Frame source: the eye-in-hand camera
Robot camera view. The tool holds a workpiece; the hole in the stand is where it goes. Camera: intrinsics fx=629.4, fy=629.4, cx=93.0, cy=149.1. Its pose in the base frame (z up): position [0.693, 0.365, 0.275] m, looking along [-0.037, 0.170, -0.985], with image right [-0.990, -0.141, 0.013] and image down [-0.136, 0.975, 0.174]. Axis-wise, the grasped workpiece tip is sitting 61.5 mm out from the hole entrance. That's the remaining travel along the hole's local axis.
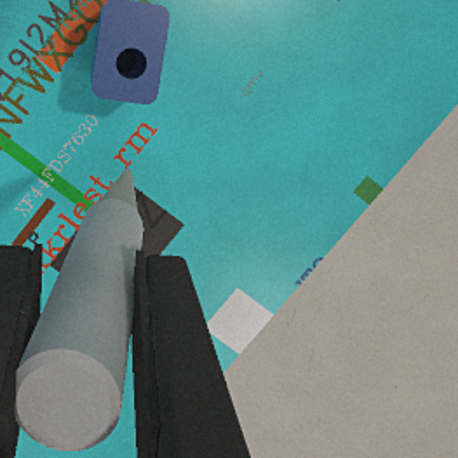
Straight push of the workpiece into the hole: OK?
No. Swing the workpiece's rear end 7° to the right, pivoting on its tip. Shift the workpiece 5.1 mm to the right and 26.0 mm toward the top of the picture. Then push it straight in.

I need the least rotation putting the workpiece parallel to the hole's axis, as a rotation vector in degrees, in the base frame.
[3, -7, 0]

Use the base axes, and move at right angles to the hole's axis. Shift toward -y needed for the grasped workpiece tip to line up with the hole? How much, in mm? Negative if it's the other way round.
26.5

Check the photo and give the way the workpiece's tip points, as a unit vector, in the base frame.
[-0.13, -0.04, -0.99]

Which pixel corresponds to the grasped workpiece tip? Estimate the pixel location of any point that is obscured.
(127, 172)

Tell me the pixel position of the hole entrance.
(131, 63)

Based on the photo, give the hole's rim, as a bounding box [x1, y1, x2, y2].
[115, 48, 146, 79]

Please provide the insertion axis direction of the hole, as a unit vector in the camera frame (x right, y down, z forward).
[-0.01, -0.17, 0.98]

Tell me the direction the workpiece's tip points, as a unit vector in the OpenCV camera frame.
[0.12, -0.20, 0.97]

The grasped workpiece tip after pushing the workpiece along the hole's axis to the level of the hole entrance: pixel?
(116, 136)

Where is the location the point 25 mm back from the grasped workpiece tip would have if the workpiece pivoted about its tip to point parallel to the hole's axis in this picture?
(135, 195)
